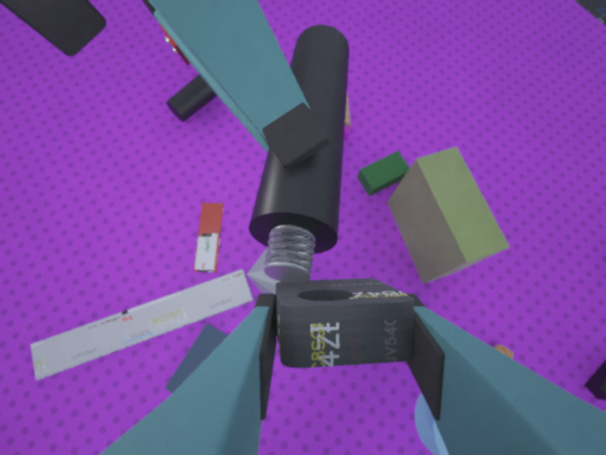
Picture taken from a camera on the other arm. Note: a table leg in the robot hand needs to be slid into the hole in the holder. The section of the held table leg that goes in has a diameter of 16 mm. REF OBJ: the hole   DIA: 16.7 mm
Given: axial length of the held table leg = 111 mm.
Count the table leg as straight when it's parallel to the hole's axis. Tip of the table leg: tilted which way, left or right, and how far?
8° to the left
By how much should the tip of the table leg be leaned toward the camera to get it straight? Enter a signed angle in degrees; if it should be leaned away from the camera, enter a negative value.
-30°
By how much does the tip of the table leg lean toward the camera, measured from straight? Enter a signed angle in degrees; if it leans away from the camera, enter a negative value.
30°
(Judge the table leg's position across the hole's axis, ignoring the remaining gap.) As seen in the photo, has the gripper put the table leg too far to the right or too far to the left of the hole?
It has put it too far to the left.
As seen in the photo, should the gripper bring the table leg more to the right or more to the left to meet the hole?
It should bring it more to the right.
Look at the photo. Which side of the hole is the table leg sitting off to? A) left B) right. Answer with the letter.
A
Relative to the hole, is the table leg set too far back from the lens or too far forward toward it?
Too far back from the lens, 9.8 mm.
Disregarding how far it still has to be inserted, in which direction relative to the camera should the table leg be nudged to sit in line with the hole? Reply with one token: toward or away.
toward
